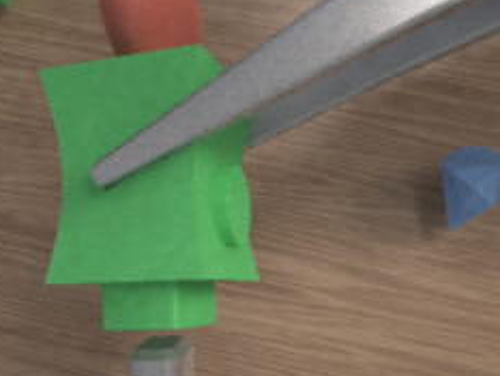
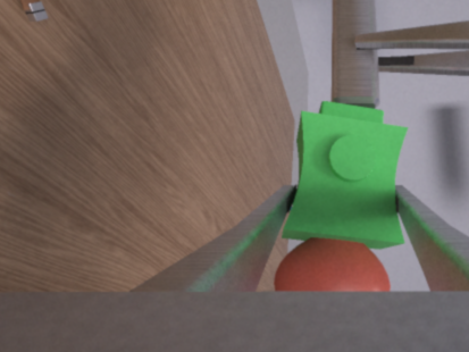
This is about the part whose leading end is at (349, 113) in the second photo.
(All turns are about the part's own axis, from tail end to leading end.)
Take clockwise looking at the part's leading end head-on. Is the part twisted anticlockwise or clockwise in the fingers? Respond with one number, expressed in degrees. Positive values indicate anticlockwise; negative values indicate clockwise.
10
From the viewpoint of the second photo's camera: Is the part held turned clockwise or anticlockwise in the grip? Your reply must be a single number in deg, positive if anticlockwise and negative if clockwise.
-10
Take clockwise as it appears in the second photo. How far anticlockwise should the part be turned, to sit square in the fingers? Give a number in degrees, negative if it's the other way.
10
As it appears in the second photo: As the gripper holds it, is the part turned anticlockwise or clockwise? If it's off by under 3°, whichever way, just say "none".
clockwise
